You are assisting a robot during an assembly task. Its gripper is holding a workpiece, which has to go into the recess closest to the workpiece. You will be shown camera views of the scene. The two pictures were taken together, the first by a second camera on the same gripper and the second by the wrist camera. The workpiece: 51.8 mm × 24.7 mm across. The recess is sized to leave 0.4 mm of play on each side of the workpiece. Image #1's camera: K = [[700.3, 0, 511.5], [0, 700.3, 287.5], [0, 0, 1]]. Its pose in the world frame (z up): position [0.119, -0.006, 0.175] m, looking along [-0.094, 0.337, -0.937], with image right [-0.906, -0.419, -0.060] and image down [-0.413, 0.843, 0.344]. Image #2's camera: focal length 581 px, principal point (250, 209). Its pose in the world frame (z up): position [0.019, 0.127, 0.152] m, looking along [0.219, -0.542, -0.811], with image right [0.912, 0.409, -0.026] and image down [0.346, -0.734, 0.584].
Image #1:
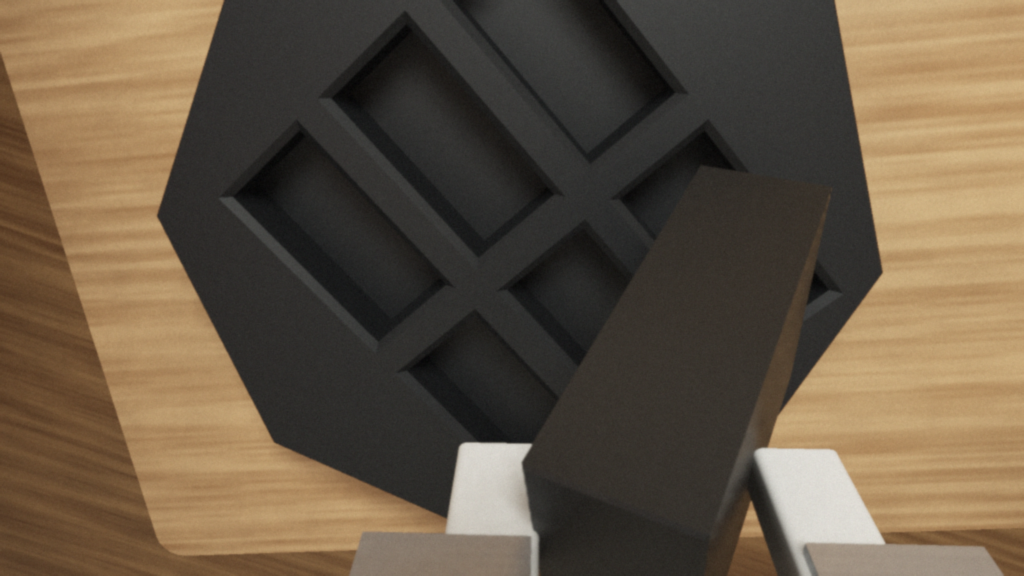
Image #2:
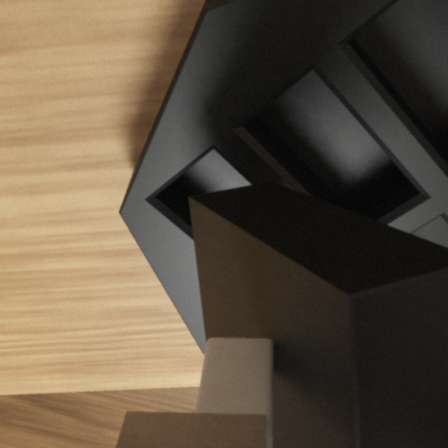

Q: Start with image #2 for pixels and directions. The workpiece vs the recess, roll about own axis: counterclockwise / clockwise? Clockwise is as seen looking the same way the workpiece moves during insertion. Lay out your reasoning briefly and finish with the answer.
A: Across its leading end, its midline runs from (200, 285) to (276, 266)
Matched to the recess, that would run from (213, 308) to (265, 243)
So it's rolled about 41° clockwise
So: clockwise
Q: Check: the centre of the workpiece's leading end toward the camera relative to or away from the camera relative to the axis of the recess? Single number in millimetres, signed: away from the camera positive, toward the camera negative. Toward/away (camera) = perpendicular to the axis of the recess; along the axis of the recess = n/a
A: -0.1
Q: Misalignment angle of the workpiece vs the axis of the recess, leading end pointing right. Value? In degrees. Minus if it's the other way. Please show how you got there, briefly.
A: Leading end at (239, 275)
50 mm back along its center line: (329, 349)
If it were straight, that would be at (229, 431)
The difference has a component of 93.1 px right
At about 4.67 px/mm, that's 93.1 / 4.67 = 19.9 mm
Its back end leans asin(19.9 / 50) = 23° that way, so its leading end points left
So: -23
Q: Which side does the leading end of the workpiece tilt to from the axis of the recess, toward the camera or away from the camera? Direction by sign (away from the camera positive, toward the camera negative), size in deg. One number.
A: 24
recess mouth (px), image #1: (727, 247)
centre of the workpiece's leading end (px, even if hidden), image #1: (749, 276)
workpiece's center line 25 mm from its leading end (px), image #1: (717, 353)
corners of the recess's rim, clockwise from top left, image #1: (619, 201), (706, 131), (832, 292), (746, 352)
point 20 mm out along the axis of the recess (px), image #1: (748, 274)
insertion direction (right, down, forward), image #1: [0.06, -0.34, 0.94]
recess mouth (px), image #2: (241, 229)
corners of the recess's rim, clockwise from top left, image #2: (153, 200), (213, 152), (324, 257), (266, 294)
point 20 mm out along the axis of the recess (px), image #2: (239, 272)
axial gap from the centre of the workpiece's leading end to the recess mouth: 21.6 mm
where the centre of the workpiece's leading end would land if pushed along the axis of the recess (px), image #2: (242, 229)
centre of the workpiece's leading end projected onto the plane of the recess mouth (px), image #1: (727, 247)
